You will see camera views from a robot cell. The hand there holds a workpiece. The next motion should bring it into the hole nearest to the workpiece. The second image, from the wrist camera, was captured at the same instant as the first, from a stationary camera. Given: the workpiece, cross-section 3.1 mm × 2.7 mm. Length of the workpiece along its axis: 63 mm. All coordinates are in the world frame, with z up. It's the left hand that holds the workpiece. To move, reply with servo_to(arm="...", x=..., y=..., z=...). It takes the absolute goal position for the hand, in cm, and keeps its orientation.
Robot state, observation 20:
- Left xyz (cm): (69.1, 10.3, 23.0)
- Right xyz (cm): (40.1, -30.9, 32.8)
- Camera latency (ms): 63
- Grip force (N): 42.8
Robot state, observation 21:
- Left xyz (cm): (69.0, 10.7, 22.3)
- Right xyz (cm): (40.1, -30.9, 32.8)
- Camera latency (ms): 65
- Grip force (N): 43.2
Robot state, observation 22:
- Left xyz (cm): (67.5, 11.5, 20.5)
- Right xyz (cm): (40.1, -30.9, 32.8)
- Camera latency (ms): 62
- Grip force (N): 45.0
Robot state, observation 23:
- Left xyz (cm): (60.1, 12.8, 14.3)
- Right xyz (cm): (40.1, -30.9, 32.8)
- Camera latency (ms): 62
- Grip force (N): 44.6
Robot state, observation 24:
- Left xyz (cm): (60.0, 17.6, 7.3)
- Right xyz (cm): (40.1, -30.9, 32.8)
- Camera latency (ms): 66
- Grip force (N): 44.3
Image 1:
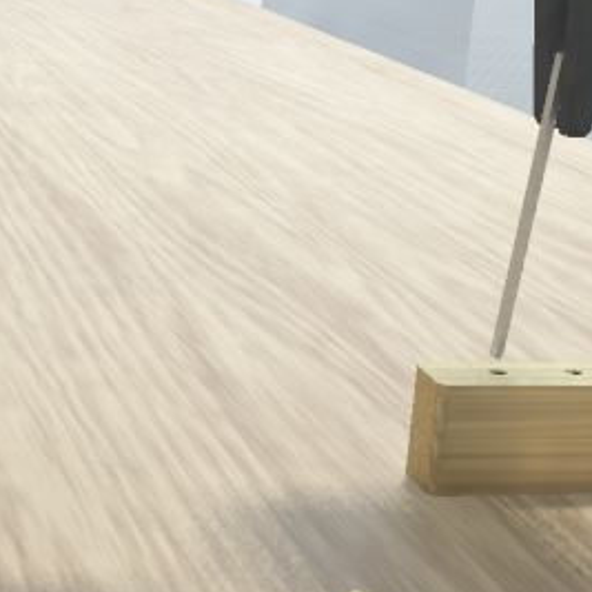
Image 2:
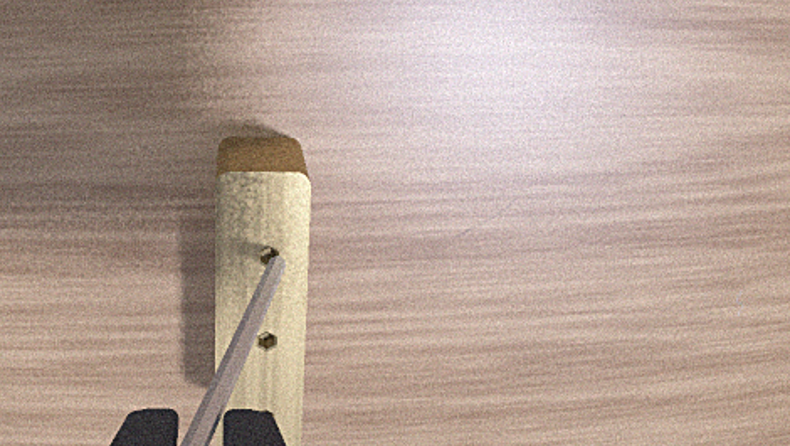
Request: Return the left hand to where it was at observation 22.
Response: servo_to(arm="left", x=67.5, y=11.5, z=20.5)

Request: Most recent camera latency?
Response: 66 ms

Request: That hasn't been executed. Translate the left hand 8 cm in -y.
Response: servo_to(arm="left", x=60.0, y=9.6, z=7.3)
